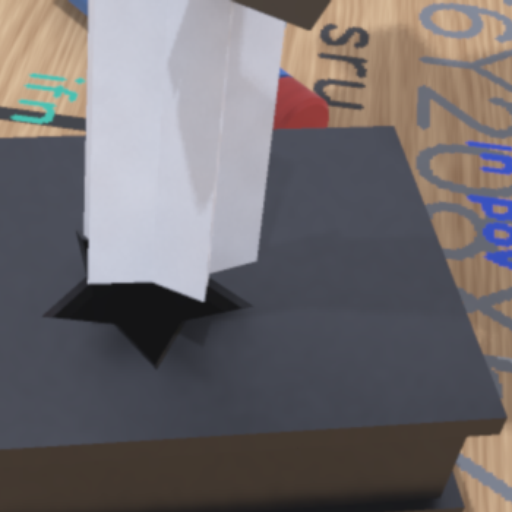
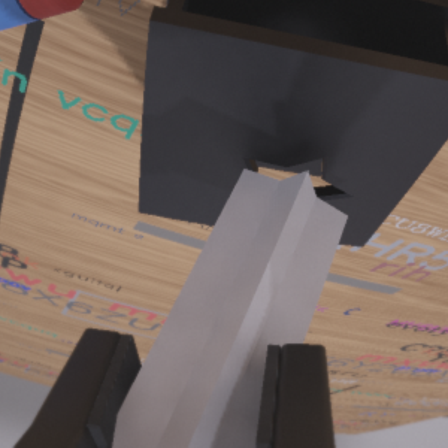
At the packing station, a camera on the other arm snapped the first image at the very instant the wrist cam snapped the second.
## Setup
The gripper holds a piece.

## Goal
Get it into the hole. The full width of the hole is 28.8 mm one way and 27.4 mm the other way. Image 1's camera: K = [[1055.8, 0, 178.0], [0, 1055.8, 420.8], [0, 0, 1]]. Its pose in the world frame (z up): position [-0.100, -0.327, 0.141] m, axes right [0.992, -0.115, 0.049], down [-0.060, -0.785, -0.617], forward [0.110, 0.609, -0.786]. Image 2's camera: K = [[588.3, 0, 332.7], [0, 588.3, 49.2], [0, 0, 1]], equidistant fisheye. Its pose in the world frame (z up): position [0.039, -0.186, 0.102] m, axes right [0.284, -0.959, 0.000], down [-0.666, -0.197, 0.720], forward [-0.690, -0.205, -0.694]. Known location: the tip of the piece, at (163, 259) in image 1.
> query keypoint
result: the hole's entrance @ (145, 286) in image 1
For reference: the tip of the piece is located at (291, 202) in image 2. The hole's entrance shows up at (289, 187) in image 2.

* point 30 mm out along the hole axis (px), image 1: (151, 121)
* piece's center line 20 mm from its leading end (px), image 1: (171, 126)
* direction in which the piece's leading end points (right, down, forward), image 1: [-0.07, 0.83, 0.55]
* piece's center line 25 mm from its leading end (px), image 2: (254, 287)
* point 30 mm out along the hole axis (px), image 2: (284, 300)
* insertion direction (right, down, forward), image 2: [0.00, -0.72, 0.69]
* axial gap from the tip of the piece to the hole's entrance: 5.5 mm
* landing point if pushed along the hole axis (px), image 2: (292, 182)
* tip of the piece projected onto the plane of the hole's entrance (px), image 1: (161, 286)

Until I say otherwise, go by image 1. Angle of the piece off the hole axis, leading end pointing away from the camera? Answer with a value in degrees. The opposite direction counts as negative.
-18

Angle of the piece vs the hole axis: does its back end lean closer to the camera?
no

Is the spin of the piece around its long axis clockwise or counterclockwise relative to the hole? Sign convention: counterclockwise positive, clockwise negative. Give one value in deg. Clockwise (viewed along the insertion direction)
17
